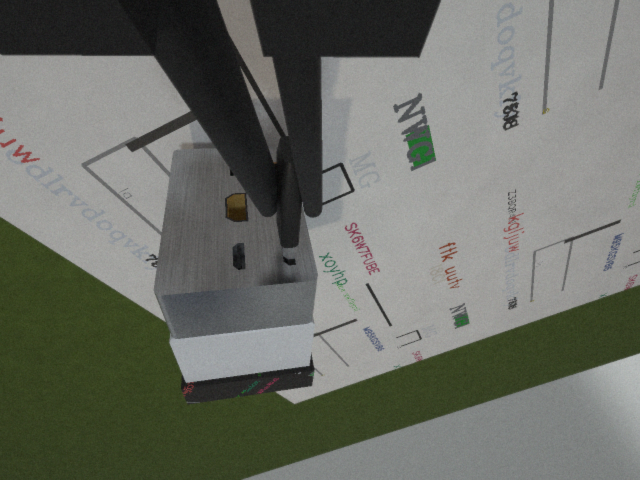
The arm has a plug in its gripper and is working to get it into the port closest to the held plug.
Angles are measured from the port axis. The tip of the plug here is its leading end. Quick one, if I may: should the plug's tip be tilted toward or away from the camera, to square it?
Toward

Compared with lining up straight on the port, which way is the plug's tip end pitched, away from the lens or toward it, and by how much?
Away from the lens, 5°

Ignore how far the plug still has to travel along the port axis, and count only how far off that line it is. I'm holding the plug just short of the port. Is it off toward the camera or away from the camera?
It's off away from the camera.

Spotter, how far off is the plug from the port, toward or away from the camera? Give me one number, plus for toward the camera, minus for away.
-2.3 mm
